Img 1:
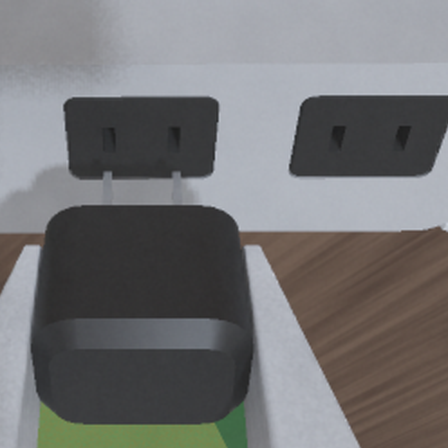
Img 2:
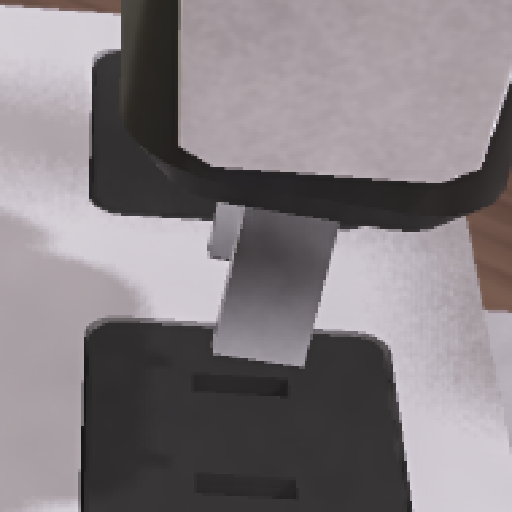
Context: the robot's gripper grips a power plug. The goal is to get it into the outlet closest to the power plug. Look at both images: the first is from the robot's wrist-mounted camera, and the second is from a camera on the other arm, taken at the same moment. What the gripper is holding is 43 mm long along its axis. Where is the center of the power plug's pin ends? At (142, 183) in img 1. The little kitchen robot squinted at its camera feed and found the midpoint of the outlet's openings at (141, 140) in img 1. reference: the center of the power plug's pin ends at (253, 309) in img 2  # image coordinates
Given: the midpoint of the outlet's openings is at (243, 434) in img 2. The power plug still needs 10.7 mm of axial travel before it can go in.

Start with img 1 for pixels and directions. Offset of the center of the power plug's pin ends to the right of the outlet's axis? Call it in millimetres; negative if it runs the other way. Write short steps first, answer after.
Tip at (142, 183), outlet at (141, 140)
Gap along the axis ≈ 10.7 mm
Pushed straight in, it lands at (141, 141)
Its miss has a component of 0.4 px to the right
Scale that way ≈ 5.1 px/mm
Offset = 0.4 / 5.1 = 0.1 mm
Answer: 0.1

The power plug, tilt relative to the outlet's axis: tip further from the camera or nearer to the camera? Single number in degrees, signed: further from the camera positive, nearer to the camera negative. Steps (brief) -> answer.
If it were straight, the power plug would be seen about 50° from end-on
It's seen about 44° from end-on
Its back end leans 50 - 44 = 6° nearer to the camera, so its tip points further from the camera
Answer: 6

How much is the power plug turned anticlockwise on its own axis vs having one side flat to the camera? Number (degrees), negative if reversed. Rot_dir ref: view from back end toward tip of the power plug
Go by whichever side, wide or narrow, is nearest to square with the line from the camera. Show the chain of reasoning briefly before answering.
Across its tip, its midline runs from (104, 183) to (180, 183)
Square to the camera, that would run from (104, 183) to (180, 183)
So it's rolled about 0°
Answer: 0
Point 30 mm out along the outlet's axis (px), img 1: (142, 268)
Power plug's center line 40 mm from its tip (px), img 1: (142, 370)
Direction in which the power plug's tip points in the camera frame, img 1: [0.00, -0.61, 0.79]
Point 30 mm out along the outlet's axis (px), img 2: (287, 55)
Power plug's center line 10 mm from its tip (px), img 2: (282, 183)
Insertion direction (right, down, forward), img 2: [-0.10, 0.74, 0.66]
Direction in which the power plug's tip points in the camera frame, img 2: [-0.20, 0.74, 0.64]
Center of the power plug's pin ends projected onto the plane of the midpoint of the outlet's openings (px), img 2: (238, 434)

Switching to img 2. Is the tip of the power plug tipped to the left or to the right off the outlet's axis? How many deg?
Left, 6°

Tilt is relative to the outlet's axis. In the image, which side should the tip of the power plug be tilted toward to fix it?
Right
